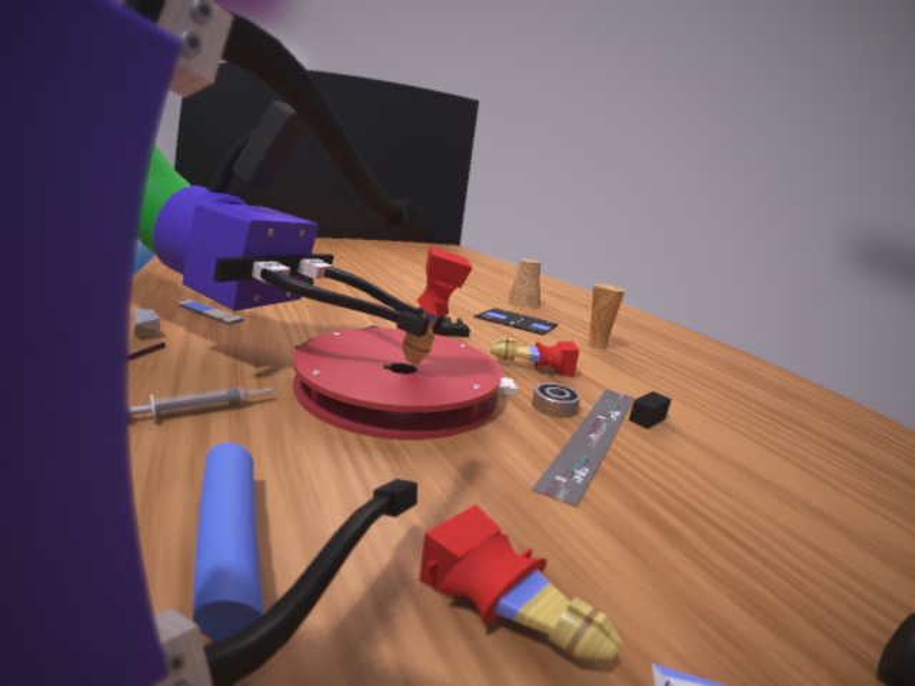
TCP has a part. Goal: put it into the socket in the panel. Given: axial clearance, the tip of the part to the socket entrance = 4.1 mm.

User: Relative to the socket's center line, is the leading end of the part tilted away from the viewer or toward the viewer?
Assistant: away
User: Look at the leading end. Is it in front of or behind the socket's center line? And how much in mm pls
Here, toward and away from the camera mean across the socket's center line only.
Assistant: Unclear from this view: somewhere between 4.0 mm in front and 6.0 mm behind. A closer look or another angle would help.
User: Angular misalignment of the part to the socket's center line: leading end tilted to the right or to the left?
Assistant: left
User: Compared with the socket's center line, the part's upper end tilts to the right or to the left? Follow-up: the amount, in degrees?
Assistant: right, 12°
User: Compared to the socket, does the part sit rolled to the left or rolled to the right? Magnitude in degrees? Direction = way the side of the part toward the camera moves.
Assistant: right, 2°
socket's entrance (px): [402, 368]
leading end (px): [413, 362]
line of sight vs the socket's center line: 69°
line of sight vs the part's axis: 67°
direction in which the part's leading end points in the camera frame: [-0.33, 0.88, 0.33]
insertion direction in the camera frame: [-0.13, 0.94, 0.30]
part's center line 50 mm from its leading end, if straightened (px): [422, 280]
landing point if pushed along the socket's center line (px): [412, 368]
